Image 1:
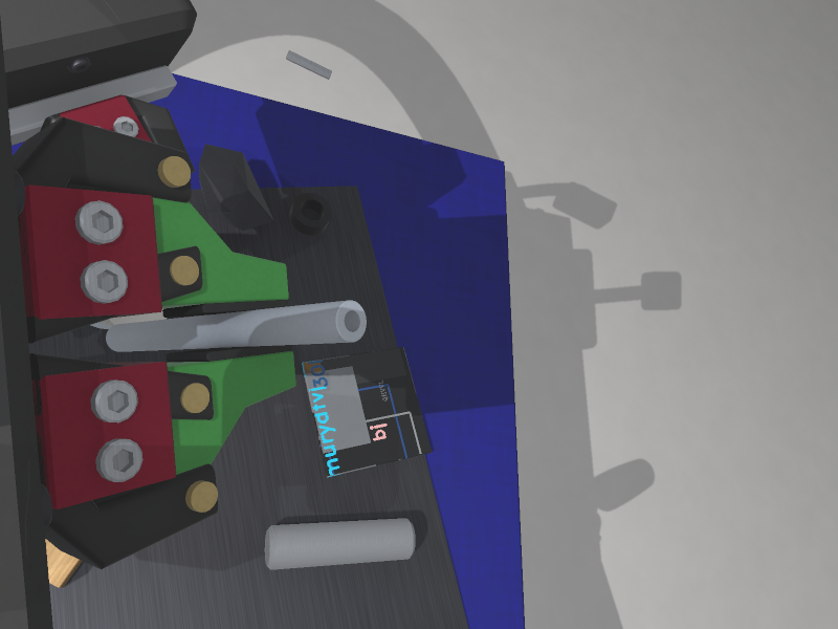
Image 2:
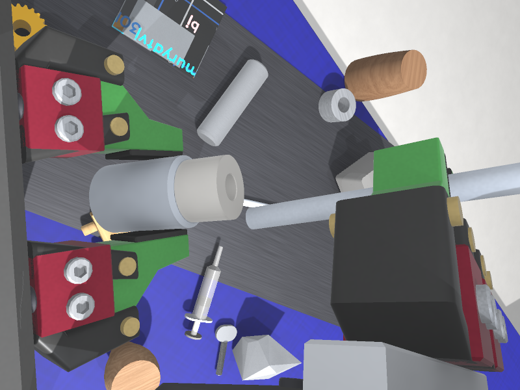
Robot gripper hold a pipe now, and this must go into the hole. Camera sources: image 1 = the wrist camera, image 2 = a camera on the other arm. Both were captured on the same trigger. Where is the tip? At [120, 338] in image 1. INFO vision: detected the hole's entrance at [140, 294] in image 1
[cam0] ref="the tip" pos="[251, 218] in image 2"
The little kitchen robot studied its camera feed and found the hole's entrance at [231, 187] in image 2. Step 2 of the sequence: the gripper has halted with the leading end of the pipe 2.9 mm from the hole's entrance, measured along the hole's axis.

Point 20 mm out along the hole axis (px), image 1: [186, 306]
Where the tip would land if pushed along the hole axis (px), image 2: [242, 219]
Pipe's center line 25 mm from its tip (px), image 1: [177, 333]
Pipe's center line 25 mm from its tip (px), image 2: [333, 206]
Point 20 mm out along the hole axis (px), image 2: [301, 180]

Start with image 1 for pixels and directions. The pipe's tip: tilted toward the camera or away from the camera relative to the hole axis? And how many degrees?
Away, 5 degrees

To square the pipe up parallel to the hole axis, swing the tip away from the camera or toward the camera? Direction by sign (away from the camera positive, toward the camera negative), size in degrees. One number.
-5
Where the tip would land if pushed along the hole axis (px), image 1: [114, 335]

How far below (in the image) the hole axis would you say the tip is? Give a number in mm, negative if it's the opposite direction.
10.8

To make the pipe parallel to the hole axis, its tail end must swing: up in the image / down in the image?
Down

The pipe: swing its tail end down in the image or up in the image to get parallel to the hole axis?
Down

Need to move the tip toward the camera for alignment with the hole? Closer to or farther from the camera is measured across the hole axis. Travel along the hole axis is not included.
No

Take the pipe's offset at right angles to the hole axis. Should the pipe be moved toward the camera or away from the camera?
away from the camera
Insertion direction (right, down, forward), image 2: [-0.93, 0.08, 0.35]
